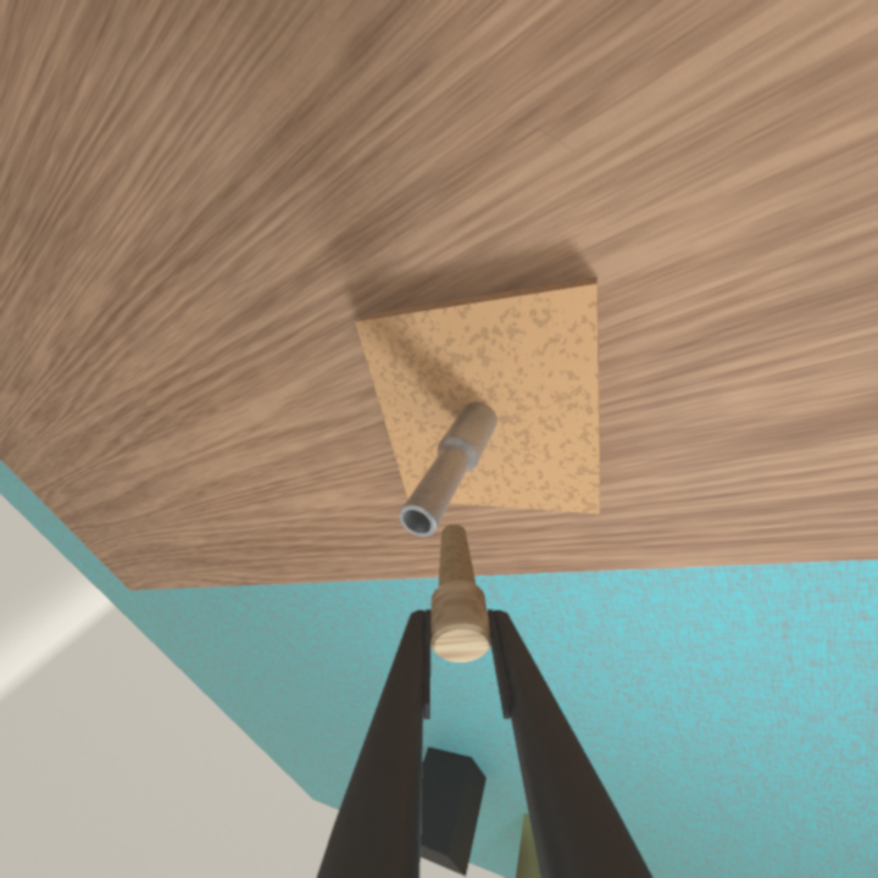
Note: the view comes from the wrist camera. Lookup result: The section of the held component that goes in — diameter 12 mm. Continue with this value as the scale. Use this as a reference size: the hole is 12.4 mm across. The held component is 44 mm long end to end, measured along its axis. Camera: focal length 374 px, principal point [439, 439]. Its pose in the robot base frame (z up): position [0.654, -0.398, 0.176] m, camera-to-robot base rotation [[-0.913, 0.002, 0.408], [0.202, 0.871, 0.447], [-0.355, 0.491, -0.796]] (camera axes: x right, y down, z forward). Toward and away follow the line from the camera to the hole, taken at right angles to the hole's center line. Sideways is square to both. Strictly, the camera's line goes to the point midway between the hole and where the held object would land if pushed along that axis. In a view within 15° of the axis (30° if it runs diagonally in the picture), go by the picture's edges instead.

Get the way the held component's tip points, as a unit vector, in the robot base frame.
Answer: [0.37, -0.03, -0.93]
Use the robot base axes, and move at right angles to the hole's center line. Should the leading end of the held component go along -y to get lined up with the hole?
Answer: Yes
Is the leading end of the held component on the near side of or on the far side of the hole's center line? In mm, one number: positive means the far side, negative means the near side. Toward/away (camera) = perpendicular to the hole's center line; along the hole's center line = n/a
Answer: -8.1
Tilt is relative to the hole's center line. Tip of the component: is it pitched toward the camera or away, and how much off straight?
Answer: Away, 11°
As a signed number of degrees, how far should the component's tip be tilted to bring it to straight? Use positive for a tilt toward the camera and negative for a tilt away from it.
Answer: +11°
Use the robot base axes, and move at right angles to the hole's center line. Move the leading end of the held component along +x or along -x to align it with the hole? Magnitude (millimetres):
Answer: +x, 16.7 mm
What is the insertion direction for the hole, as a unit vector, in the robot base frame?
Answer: [0.00, 0.00, -1.00]
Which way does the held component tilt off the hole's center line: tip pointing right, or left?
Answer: Left
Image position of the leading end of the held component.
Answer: [453, 533]
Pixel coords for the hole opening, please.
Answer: [416, 521]
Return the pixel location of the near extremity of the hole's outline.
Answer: [421, 512]
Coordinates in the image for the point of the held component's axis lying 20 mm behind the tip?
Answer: [456, 576]
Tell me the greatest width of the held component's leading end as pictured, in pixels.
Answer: 24 px
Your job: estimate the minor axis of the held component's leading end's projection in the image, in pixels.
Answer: 18 px
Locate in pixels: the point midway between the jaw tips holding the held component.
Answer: [459, 615]
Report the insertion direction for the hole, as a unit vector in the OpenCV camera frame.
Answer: [0.36, -0.49, 0.80]
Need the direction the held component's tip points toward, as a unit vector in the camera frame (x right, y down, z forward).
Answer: [-0.01, -0.48, 0.88]
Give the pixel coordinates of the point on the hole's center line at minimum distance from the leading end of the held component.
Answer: [413, 527]
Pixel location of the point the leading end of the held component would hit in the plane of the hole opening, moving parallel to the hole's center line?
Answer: [456, 528]
